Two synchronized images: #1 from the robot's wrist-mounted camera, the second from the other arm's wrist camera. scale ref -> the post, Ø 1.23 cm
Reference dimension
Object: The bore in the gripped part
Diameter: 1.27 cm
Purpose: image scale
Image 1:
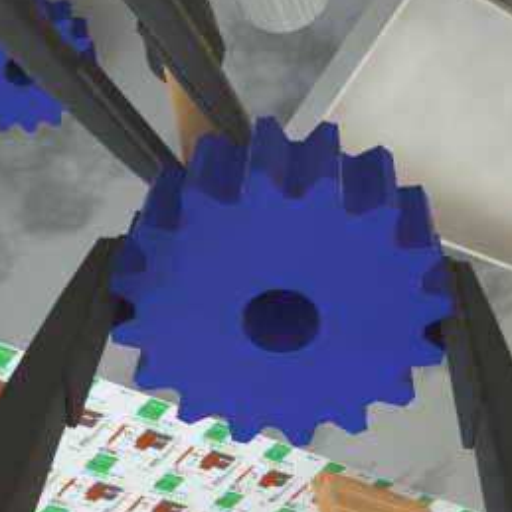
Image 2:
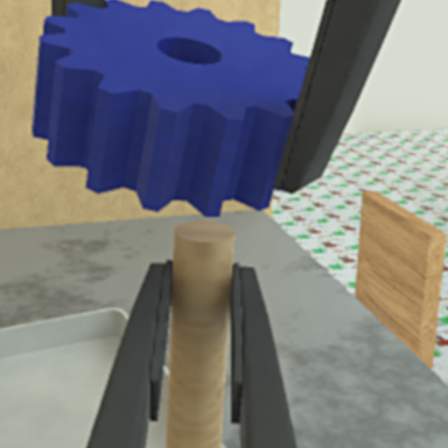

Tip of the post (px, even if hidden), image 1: (225, 202)
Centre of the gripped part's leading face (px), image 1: (286, 254)
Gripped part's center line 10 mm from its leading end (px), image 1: (283, 287)
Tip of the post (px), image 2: (204, 231)
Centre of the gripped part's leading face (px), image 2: (172, 137)
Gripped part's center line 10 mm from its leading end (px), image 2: (181, 93)
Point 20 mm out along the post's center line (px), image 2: (209, 135)
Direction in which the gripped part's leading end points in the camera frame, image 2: [-0.21, 0.85, 0.48]
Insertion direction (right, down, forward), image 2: [-0.06, 0.96, 0.27]
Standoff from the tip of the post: 18 mm
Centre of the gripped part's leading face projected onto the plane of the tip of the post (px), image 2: (169, 223)
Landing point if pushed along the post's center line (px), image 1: (266, 193)
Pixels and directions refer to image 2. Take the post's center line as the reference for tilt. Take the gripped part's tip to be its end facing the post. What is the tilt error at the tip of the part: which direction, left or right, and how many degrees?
Left, 8°
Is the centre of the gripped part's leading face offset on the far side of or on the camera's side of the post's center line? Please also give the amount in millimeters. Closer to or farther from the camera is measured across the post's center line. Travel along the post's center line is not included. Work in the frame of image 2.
4 mm to the far side
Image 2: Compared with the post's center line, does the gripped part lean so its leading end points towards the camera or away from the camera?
Away
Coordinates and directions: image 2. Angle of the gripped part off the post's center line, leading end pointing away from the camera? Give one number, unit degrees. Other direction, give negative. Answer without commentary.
14
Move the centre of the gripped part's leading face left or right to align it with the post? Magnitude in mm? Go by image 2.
7 mm right
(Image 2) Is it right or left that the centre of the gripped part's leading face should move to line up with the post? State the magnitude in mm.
7 mm right
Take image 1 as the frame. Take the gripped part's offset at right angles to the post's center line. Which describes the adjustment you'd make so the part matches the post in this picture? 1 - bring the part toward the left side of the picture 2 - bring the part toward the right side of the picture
1
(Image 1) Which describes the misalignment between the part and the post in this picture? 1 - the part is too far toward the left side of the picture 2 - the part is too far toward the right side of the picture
2
